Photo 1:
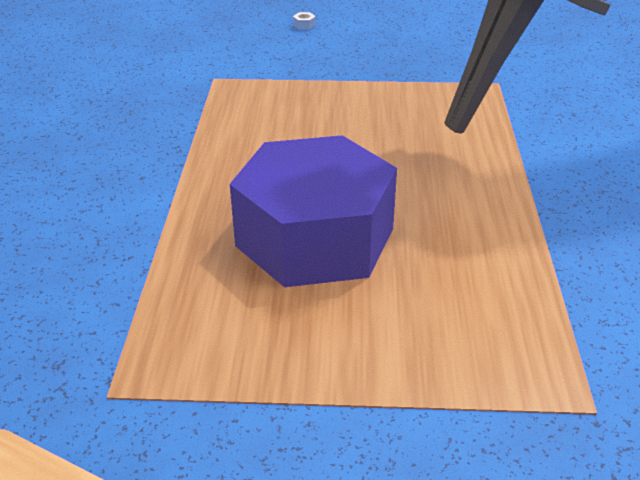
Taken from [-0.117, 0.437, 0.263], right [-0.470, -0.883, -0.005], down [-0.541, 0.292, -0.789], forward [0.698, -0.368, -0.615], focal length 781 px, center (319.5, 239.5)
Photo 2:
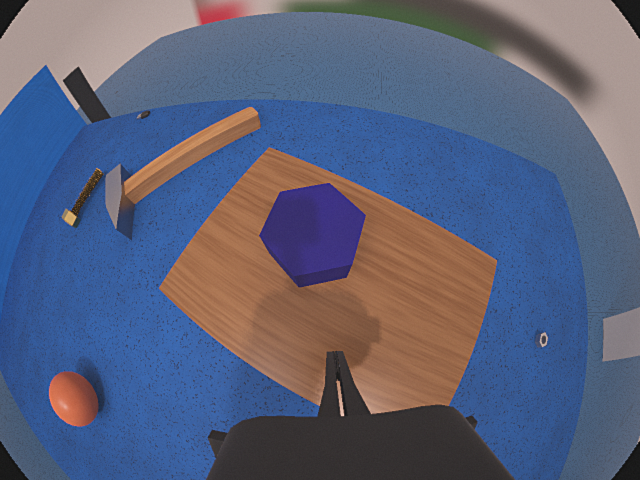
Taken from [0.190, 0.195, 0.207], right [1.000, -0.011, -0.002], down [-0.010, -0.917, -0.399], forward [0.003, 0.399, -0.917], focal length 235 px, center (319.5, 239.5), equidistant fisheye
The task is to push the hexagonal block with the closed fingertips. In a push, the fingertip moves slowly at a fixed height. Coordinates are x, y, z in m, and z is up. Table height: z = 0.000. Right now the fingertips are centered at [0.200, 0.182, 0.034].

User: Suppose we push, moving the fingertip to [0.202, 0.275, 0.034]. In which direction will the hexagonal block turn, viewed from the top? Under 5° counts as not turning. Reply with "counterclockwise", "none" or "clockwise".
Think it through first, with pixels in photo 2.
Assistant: The push goes from [334, 354] to [334, 234].
In photo 2, it goes mostly up.
The center of mass is at [313, 235]. Projected to the push's height, it's at [313, 228].
The push's line passes right of the center of mass.
Pushing up, right of the center of mass, turns it counterclockwise.
Answer: counterclockwise
